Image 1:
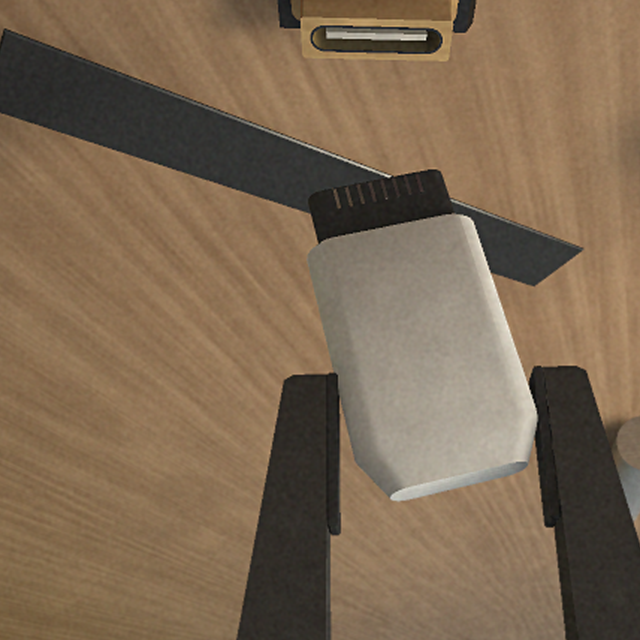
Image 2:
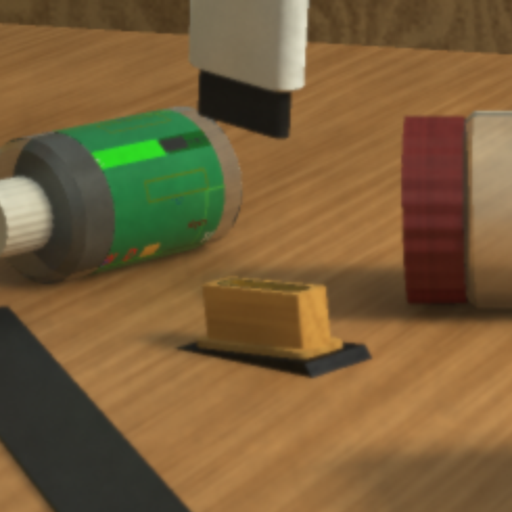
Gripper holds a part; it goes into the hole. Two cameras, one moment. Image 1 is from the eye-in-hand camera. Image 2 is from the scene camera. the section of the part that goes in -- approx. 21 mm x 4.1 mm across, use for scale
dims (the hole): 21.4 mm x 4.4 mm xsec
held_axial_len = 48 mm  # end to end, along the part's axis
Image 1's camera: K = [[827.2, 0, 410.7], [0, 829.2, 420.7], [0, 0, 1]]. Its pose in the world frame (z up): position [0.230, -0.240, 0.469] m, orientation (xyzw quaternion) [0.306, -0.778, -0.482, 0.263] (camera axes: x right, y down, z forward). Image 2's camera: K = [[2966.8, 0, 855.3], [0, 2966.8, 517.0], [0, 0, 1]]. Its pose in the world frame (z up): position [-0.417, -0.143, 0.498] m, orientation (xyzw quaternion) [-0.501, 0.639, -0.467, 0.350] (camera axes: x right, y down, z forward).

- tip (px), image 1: [375, 187]
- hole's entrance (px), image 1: [376, 39]
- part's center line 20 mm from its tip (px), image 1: [407, 298]
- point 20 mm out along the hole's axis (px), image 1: [379, 132]
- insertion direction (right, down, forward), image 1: [-0.04, -0.91, 0.40]
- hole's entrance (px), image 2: [263, 285]
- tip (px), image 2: [243, 125]
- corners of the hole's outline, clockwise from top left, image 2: [215, 283], [231, 279], [311, 287], [296, 291]
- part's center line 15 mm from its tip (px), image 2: [246, 48]
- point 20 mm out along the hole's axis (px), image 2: [252, 182]
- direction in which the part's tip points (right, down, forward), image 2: [-0.13, 0.91, 0.39]
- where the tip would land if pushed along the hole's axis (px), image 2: [259, 285]
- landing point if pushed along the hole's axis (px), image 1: [370, 39]
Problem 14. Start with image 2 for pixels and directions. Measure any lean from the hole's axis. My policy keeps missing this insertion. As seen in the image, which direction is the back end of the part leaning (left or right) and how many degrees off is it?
Right, 8 degrees
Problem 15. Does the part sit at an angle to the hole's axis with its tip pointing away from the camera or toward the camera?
away
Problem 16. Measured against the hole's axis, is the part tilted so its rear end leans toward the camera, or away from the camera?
toward
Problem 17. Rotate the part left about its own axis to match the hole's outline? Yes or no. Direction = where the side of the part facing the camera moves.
yes
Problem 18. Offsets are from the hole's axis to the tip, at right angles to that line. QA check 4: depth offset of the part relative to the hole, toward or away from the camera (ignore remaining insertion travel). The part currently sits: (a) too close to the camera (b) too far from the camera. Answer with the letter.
b
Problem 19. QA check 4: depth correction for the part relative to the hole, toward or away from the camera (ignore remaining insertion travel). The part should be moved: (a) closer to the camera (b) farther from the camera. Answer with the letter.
a
